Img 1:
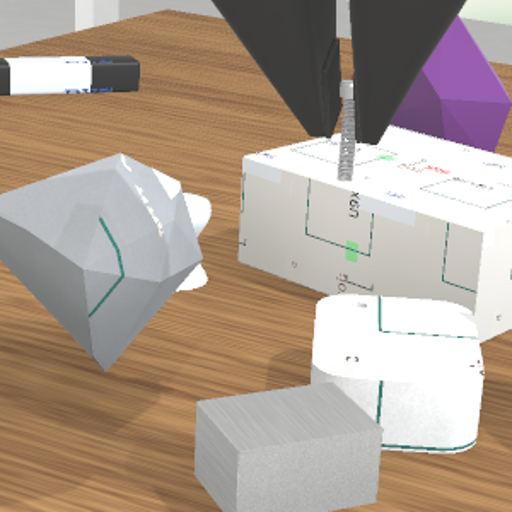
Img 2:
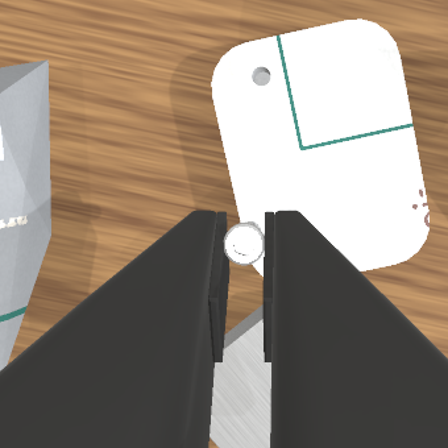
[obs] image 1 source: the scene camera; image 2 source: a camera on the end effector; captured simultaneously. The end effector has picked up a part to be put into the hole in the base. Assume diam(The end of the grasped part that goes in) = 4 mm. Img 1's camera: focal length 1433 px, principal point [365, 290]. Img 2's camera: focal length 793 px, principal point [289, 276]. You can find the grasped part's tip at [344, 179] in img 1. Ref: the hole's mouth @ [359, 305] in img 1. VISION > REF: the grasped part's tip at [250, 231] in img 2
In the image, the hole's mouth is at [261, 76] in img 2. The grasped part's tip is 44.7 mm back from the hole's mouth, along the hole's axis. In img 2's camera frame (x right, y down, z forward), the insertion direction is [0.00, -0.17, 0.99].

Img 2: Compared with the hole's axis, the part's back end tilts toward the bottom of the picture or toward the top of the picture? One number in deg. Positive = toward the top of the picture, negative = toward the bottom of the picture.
+2
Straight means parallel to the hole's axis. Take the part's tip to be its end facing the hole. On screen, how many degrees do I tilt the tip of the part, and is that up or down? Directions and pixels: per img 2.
2°, up
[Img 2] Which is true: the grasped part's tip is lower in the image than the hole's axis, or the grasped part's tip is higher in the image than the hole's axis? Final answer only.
Lower
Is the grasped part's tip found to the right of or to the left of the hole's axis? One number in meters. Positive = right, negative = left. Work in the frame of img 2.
-0.001
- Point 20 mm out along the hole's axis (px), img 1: [364, 237]
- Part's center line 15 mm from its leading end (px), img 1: [349, 120]
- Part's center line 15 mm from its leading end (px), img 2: [246, 239]
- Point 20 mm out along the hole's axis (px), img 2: [257, 68]
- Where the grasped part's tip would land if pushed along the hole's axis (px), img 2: [259, 210]
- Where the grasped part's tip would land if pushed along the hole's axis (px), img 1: [332, 345]
